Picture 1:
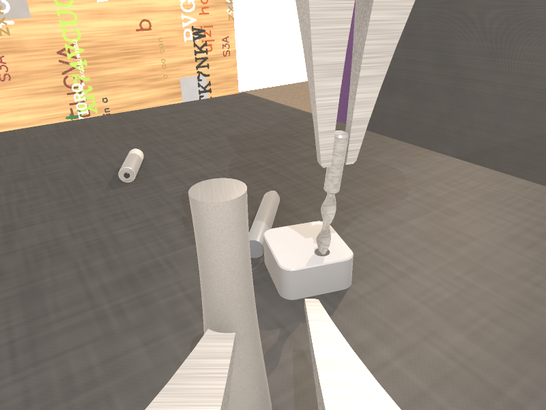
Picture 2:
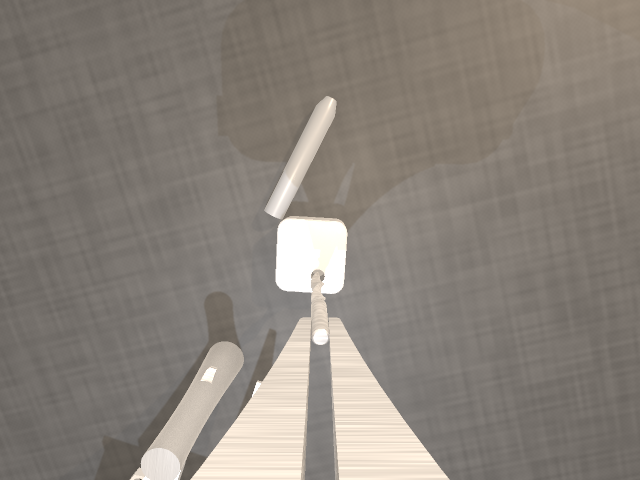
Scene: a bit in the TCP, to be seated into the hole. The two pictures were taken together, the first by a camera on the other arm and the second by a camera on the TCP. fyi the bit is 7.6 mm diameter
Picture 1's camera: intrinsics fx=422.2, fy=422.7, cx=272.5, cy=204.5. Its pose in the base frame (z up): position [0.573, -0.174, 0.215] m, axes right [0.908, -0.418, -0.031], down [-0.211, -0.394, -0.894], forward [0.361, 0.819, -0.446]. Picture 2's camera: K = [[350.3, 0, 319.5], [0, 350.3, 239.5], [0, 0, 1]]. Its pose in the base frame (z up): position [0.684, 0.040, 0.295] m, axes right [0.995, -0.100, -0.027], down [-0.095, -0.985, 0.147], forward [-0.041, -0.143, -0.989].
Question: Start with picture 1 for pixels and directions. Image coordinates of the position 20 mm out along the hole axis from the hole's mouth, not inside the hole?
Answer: [322, 218]
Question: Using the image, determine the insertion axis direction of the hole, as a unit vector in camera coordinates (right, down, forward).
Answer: [0.03, 0.89, 0.45]
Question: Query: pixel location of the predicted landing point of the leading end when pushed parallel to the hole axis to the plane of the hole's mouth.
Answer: [321, 252]
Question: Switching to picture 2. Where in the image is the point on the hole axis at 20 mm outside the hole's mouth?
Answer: [316, 285]
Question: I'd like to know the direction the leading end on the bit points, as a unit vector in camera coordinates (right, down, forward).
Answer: [-0.03, -0.27, 0.96]
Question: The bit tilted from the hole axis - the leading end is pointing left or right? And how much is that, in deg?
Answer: Left, 3°
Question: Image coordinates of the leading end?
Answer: [317, 277]
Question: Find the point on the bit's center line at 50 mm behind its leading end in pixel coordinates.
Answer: [319, 318]
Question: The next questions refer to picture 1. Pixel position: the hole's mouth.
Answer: [322, 252]
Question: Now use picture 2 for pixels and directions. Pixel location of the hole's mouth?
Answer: [317, 276]
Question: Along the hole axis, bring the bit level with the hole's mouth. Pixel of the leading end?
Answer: [317, 276]
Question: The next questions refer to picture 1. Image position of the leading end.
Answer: [321, 250]
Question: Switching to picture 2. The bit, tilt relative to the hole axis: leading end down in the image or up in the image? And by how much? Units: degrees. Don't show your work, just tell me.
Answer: Up, 7°
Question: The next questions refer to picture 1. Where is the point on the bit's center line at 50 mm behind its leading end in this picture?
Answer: [335, 165]
